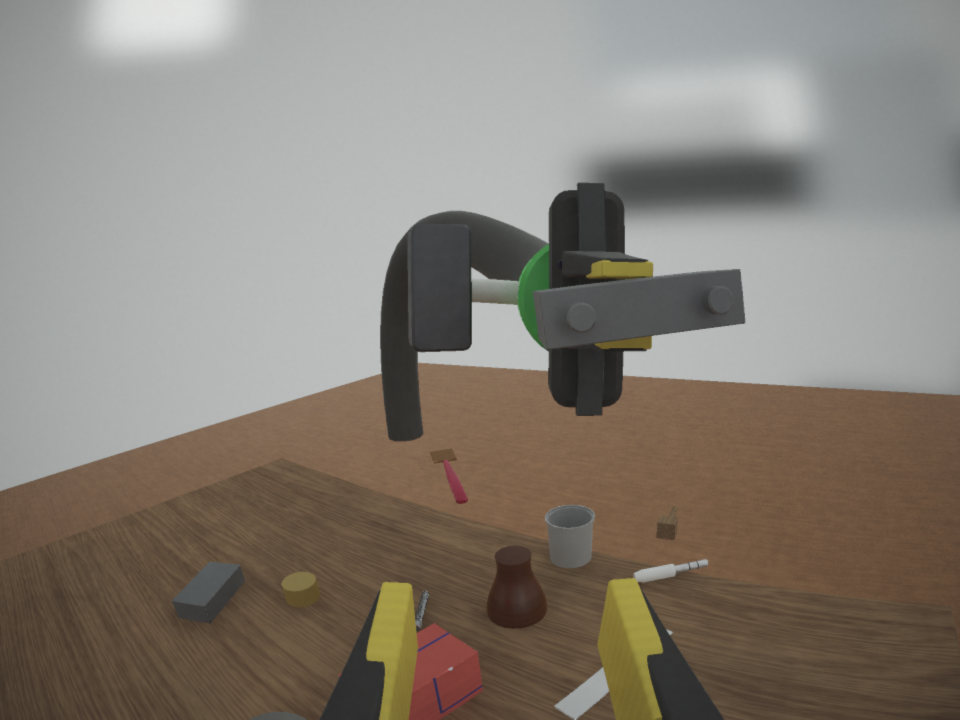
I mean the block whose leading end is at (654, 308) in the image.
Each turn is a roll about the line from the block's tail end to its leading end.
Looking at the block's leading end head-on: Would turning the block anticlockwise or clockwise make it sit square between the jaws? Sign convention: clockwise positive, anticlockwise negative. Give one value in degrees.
8
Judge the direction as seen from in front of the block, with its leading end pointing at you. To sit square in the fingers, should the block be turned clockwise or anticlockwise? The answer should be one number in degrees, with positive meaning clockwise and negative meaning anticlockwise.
8
